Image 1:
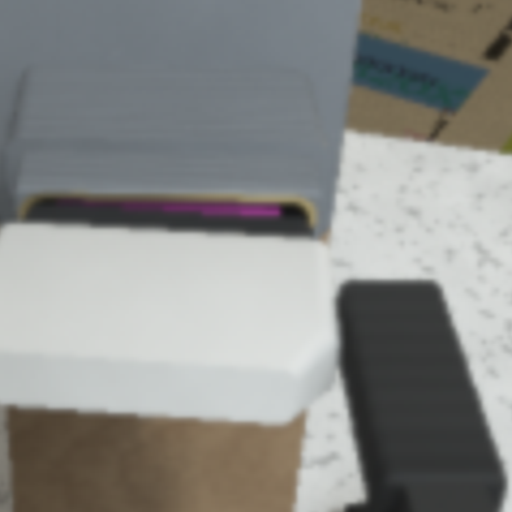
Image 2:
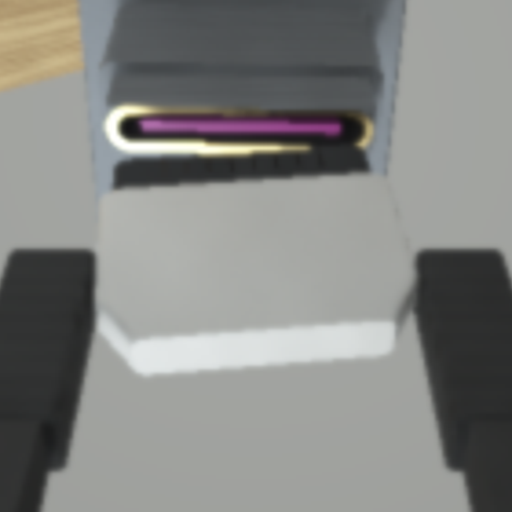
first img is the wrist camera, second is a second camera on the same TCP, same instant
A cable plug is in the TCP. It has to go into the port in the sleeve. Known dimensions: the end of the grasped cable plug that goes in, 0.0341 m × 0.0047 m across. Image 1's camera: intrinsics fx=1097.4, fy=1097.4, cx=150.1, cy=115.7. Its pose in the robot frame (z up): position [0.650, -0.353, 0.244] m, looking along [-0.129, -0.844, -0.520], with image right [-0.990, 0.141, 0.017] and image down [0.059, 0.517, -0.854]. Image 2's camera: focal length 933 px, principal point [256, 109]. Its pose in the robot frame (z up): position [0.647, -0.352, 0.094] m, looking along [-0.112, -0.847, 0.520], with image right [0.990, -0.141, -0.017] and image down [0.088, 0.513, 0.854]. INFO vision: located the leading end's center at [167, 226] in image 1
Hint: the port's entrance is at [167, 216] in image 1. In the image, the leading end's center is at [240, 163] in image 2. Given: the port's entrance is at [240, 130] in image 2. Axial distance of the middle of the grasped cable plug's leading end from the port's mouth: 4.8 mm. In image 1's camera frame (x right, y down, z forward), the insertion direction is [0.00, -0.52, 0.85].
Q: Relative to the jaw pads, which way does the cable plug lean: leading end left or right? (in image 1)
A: right

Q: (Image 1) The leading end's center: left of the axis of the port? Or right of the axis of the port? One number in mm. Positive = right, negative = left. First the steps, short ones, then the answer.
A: Leading end at [167, 226], port at [167, 216]
Gap along the axis ≈ 4.8 mm
Pushed straight in, it lands at [167, 202]
Its miss has a component of 0.3 px left
Scale that way ≈ 8.24 px/mm
Offset = 0.3 / 8.24 = 0.0 mm
Answer: 0.0

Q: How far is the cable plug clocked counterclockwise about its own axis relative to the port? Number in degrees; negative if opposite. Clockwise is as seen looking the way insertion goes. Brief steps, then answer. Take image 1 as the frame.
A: Across its leading end, its midline runs from [28, 218] to [310, 234]
Matched to the port, that would run from [28, 216] to [310, 236]
So it's rolled about 1° counterclockwise
Answer: +1

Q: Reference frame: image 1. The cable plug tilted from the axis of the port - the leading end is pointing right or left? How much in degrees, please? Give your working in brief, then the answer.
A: Leading end at [167, 226]
30 mm back along its center line: [139, 387]
If it were straight, that would be at [172, 420]
The difference has a component of 31.2 px left
At about 10.75 px/mm, that's 31.2 / 10.75 = 2.9 mm
Its rear end leans asin(2.9 / 30) = 6° that way, so its leading end points right
Answer: right, 6 degrees

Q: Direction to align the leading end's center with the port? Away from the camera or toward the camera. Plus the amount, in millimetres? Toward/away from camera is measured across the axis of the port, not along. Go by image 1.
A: away, 2.2 mm

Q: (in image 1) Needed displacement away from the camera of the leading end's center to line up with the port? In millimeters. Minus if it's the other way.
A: +2.2

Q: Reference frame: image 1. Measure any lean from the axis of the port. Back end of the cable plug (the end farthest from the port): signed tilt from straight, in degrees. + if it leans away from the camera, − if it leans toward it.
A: -8°

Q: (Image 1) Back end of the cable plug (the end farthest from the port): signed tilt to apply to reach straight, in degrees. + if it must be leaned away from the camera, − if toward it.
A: 8°
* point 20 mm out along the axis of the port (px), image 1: [170, 329]
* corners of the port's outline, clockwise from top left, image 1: [28, 197], [307, 201], [303, 235], [30, 231]
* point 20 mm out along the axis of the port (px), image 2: [238, 220]
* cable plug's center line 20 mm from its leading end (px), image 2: [255, 277]
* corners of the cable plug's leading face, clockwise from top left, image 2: [114, 157], [364, 142], [361, 168], [117, 184]
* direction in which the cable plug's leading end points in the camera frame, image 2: [-0.10, -0.62, 0.77]
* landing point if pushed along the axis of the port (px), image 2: [241, 143]

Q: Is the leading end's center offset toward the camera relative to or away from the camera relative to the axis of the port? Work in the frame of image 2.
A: away

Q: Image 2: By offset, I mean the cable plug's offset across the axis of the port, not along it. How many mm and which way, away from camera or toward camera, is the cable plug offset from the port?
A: 2.2 mm away from the camera.
